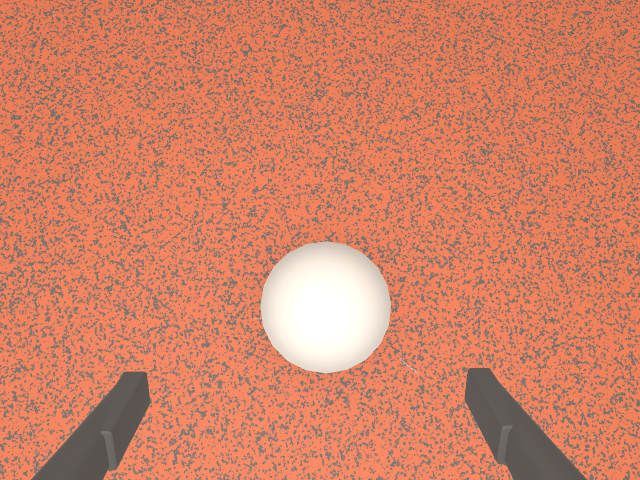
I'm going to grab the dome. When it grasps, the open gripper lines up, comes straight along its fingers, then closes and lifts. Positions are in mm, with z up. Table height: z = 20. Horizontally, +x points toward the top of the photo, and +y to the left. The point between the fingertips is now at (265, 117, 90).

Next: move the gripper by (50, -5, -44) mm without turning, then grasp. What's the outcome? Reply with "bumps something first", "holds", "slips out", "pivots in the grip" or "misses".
slips out

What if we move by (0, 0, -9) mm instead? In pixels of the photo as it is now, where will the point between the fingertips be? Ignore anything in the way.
(308, 383)

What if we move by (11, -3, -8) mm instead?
(316, 350)

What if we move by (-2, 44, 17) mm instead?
(160, 397)

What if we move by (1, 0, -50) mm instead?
(308, 373)
